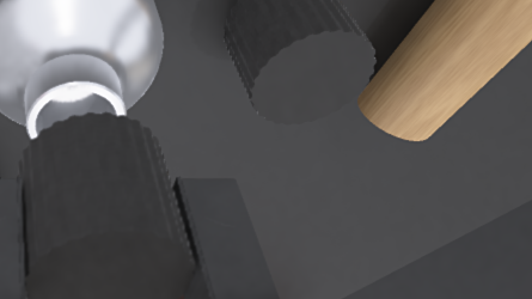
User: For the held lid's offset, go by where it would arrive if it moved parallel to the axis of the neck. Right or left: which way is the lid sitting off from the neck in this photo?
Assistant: right

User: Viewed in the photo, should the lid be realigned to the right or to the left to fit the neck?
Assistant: Left

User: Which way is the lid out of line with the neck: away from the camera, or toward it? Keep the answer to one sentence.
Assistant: It is out of line toward the camera.

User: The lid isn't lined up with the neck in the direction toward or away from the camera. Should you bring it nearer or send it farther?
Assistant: Farther
